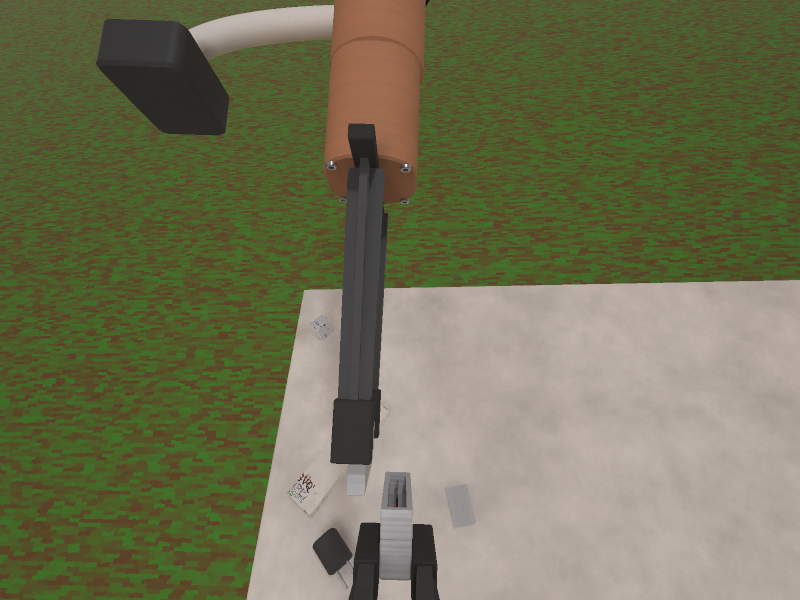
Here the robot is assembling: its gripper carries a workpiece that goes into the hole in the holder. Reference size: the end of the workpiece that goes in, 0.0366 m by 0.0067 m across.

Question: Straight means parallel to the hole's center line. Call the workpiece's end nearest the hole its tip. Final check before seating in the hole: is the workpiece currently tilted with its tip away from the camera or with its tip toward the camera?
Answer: It is tilted with its tip 2° away from the camera.

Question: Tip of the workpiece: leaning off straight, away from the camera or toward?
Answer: Away

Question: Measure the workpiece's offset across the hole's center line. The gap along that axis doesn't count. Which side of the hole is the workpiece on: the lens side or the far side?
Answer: the far side

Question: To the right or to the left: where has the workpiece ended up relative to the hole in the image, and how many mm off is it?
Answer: To the left, 15.4 mm
